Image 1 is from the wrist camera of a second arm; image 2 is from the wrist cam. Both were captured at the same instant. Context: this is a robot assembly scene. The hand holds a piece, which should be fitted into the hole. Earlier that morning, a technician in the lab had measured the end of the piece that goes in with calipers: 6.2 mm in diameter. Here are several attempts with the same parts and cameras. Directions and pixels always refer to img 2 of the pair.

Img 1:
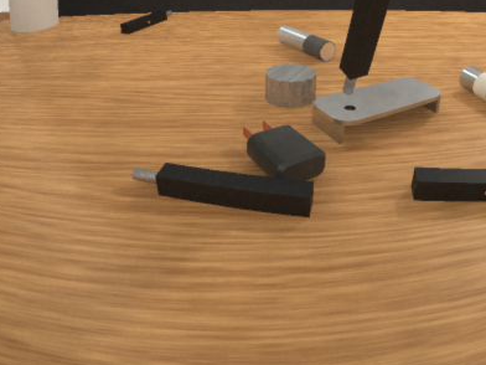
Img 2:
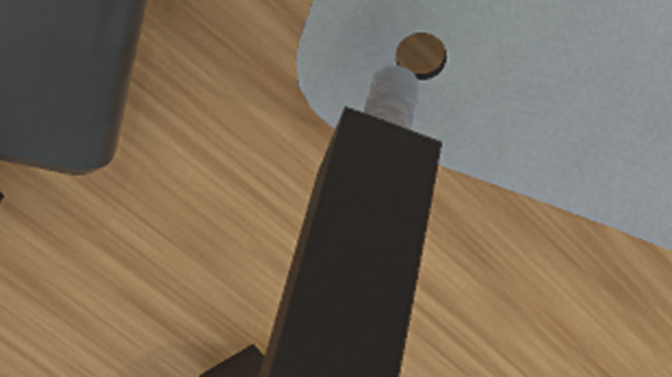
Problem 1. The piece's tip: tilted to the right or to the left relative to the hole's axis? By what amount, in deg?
Right, 12 degrees
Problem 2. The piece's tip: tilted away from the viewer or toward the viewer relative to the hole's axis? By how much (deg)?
Toward, 16 degrees
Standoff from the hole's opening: 0.012 m

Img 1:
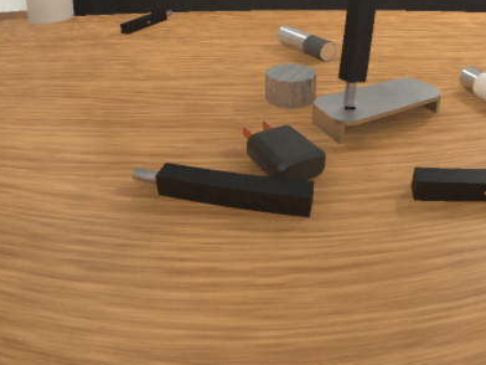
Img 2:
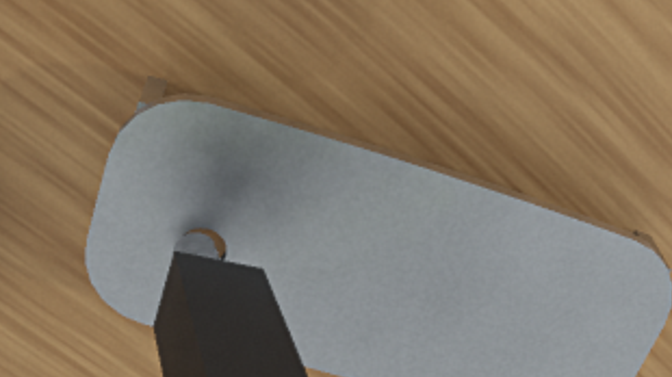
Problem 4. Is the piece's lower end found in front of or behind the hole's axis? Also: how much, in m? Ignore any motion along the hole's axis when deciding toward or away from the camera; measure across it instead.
In front, 0.001 m
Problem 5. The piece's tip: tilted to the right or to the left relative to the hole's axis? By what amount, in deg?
Left, 10 degrees
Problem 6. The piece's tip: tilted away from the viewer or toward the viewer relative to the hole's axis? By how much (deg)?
Away, 5 degrees
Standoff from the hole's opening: 0.002 m
